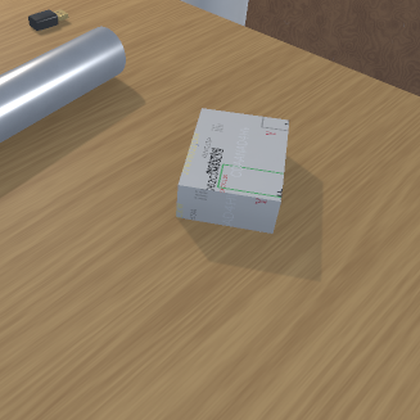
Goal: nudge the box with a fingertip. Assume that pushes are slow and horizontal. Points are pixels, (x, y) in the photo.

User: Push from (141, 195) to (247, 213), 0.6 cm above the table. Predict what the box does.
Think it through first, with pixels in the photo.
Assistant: In the photo, it goes mostly right.
The center of mass is at (234, 166). Projected to the push's height, it's at (233, 174).
The push's line passes below the center of mass.
Pushing right, below the center of mass, turns it counterclockwise.
Answer: It slides, and turns counterclockwise by about 45° (seen from above).
